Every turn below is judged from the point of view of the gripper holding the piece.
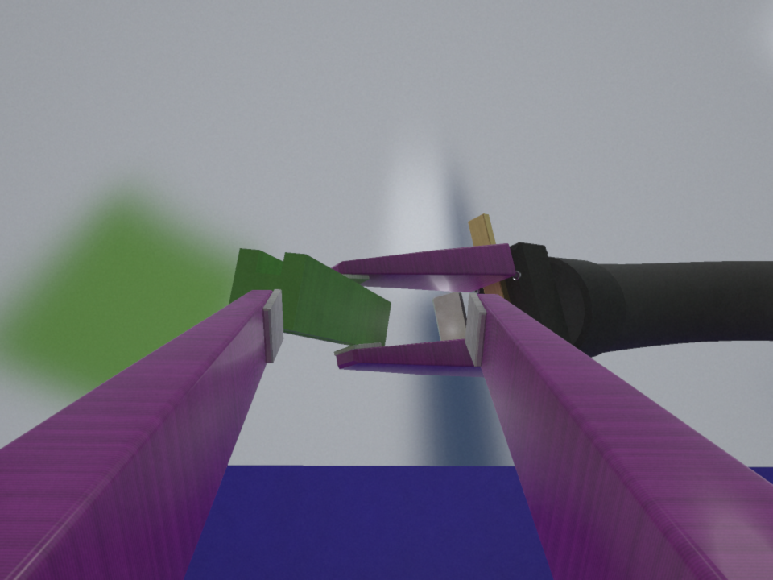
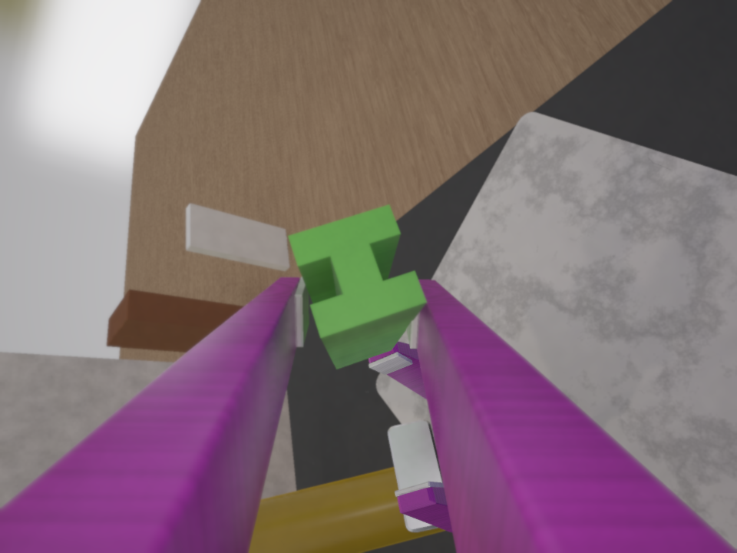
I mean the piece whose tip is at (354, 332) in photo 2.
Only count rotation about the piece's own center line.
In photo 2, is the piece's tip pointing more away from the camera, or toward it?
away
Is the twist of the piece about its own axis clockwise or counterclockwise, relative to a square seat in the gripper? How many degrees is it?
counterclockwise, 20°
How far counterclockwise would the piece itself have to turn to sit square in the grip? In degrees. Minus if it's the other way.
-20
